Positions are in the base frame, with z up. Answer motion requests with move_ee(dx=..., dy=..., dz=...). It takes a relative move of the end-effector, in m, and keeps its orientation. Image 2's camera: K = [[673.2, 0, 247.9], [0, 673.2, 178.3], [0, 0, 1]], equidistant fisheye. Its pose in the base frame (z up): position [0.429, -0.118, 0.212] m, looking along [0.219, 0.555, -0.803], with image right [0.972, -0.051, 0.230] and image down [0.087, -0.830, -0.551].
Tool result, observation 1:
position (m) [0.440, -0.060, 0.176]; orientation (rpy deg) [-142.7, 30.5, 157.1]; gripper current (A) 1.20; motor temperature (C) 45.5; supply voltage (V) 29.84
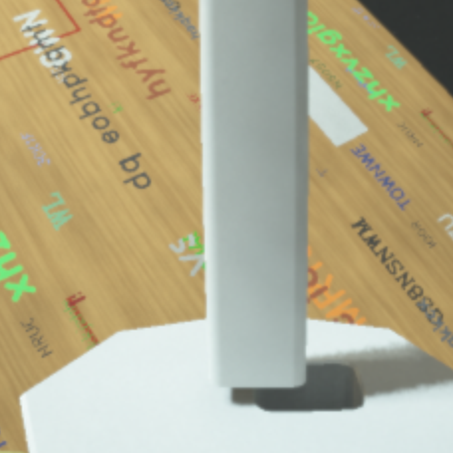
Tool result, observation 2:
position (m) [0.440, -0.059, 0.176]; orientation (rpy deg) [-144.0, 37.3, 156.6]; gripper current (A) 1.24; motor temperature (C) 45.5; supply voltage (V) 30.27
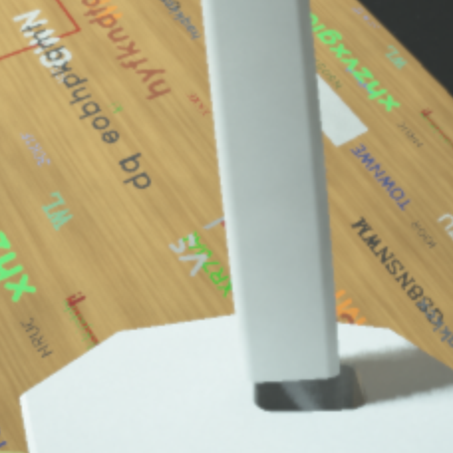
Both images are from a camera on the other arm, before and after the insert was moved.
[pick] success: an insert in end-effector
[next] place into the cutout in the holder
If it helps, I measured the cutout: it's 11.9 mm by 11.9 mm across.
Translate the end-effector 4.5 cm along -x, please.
move_ee(dx=-0.045, dy=0.000, dz=0.000)
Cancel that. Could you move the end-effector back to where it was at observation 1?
move_ee(dx=0.000, dy=-0.001, dz=0.000)
